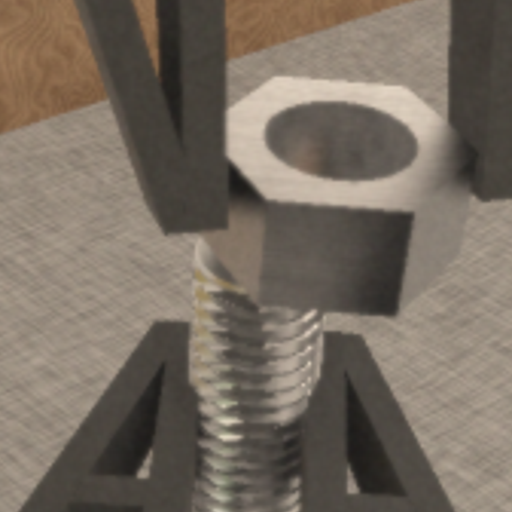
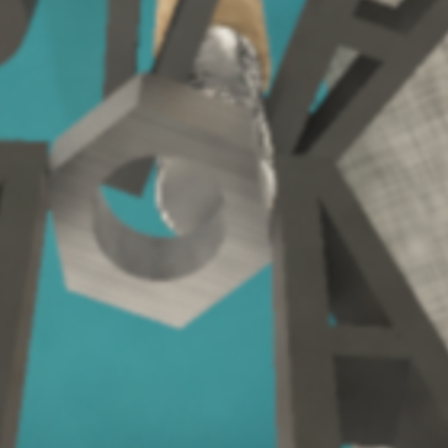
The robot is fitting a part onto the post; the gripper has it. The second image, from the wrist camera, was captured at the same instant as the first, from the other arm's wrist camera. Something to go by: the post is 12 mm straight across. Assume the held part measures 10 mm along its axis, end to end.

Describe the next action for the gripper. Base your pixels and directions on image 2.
Shift the part 5 mm right and 2 mm away from the camera. Then push it straight on.
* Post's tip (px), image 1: [262, 251]
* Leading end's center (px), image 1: [327, 245]
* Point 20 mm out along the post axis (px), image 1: [276, 36]
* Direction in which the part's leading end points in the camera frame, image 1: [-0.05, 0.78, 0.62]
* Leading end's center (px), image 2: [163, 177]
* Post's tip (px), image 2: [215, 193]
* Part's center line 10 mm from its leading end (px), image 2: [158, 218]
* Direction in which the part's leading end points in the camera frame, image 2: [0.08, -0.35, 0.93]
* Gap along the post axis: 1 mm
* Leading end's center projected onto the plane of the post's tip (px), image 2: [164, 172]
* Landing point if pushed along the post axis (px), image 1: [326, 257]
